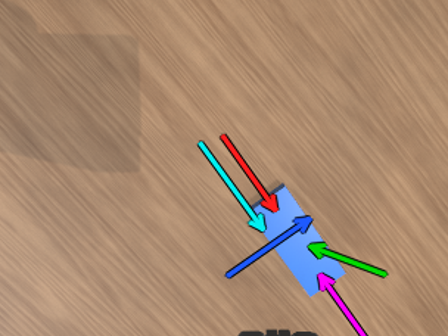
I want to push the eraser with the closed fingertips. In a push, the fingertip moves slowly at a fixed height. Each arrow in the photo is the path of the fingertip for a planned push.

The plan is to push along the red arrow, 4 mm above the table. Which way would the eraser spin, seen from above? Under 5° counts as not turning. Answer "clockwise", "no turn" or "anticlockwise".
no turn
